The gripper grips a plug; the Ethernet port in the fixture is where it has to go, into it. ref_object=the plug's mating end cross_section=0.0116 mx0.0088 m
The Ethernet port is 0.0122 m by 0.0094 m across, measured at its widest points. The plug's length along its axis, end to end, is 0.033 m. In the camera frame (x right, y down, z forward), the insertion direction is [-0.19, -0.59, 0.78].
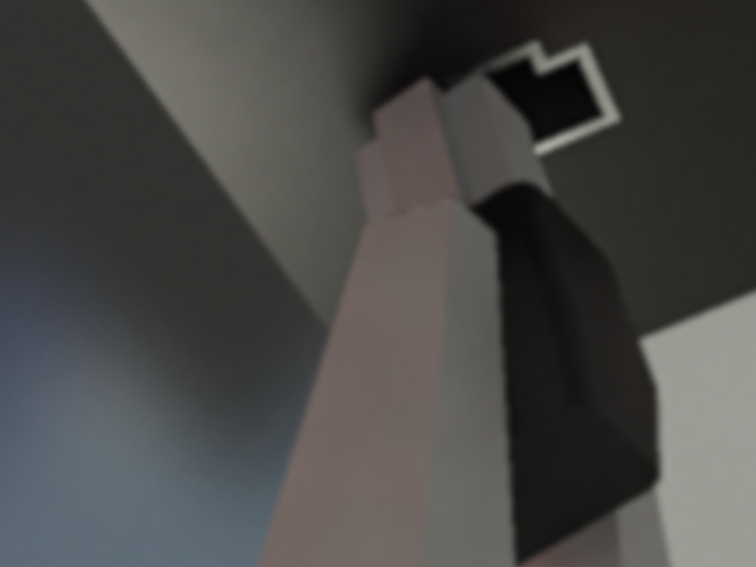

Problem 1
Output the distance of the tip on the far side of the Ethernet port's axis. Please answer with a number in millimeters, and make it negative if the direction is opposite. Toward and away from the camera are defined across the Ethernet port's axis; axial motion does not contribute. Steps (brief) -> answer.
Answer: Tip at (440, 135), Ethernet port at (520, 117)
Gap along the axis ≈ 1.7 mm
Pushed straight in, it lands at (436, 120)
Its miss has a component of 22.6 px closer to the camera
Scale that way ≈ 9.17 px/mm
Offset = 22.6 / 9.17 = 2.5 mm
So: -2.5

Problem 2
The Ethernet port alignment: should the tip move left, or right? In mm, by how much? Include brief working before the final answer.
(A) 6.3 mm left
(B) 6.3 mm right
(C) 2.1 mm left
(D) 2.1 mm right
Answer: Tip at (440, 135), Ethernet port at (520, 117)
Gap along the axis ≈ 1.7 mm
Pushed straight in, it lands at (436, 120)
Its miss has a component of 81.2 px left
Scale that way ≈ 12.81 px/mm
Offset = 81.2 / 12.81 = 6.3 mm
So: B

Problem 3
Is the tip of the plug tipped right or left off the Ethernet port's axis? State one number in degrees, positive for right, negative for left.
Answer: 0

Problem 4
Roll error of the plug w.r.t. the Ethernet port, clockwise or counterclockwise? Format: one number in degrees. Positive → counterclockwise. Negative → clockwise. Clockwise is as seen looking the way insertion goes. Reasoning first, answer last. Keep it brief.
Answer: Across its tip, its midline runs from (379, 175) to (502, 95)
Matched to the Ethernet port, that would run from (371, 165) to (509, 105)
So it's rolled about 12° counterclockwise
So: 12

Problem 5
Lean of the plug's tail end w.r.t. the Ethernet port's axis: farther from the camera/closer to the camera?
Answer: closer

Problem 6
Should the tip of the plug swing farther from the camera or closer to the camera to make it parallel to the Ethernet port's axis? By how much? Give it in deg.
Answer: closer, 3 deg
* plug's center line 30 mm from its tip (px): (526, 456)
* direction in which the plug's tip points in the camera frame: [-0.18, -0.55, 0.82]
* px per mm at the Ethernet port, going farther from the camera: 9.1
